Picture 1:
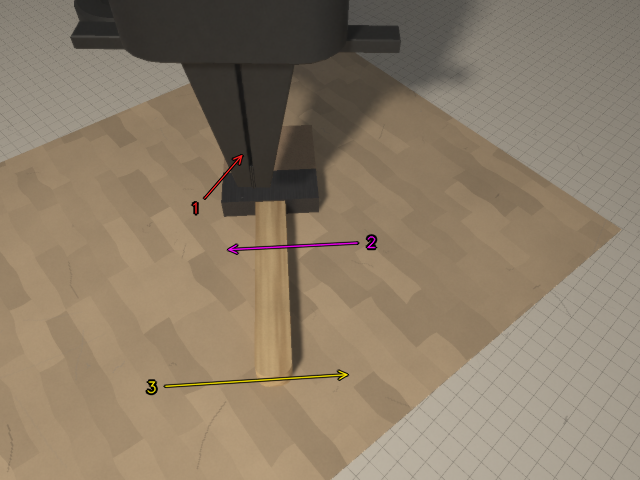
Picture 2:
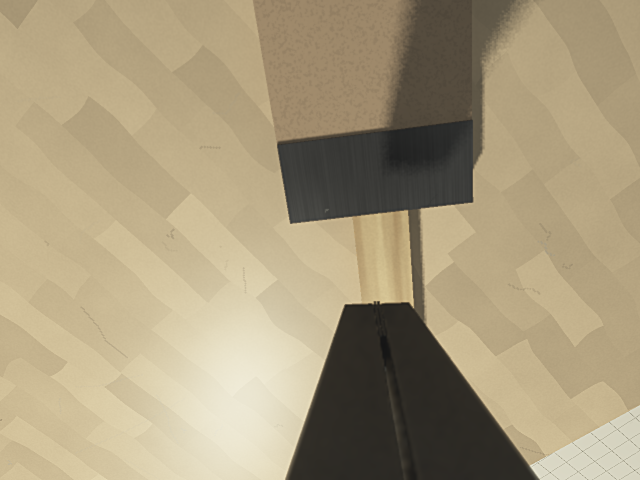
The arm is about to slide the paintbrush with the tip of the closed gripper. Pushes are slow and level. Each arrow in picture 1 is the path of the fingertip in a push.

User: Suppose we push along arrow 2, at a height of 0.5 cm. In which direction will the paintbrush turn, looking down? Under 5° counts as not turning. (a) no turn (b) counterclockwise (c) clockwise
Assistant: c
